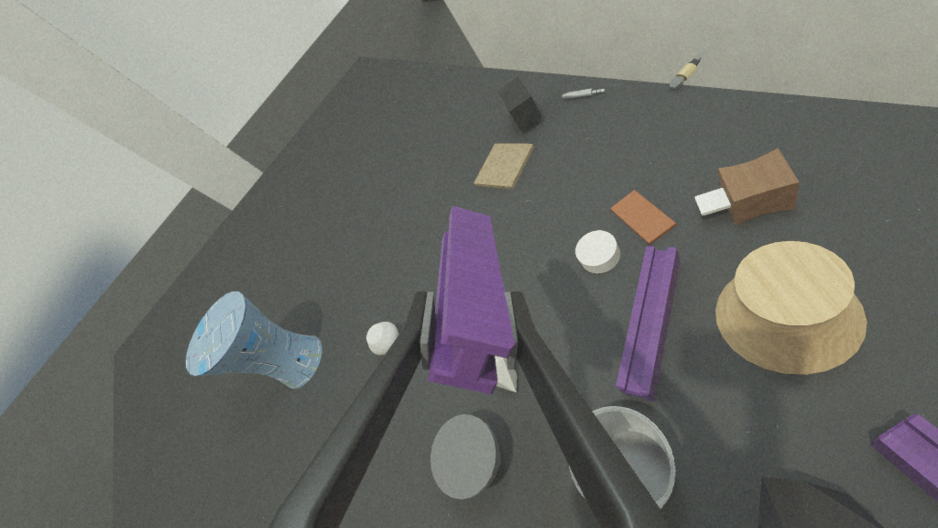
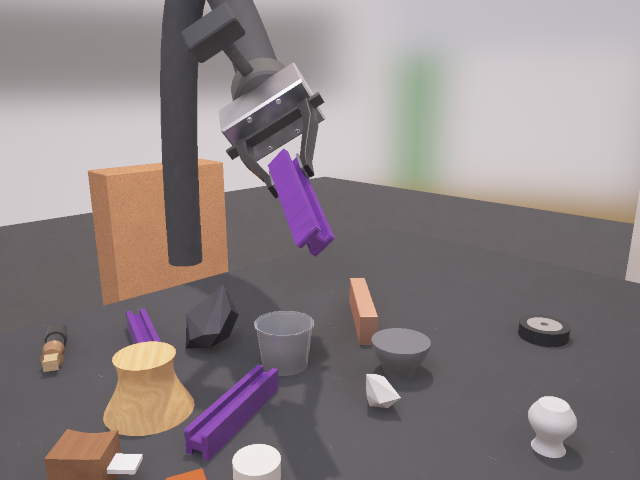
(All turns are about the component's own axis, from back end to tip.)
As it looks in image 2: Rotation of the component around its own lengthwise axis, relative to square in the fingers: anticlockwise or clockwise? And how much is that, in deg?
Anticlockwise, 17°
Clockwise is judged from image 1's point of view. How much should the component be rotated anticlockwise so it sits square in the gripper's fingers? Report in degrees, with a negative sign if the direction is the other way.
17
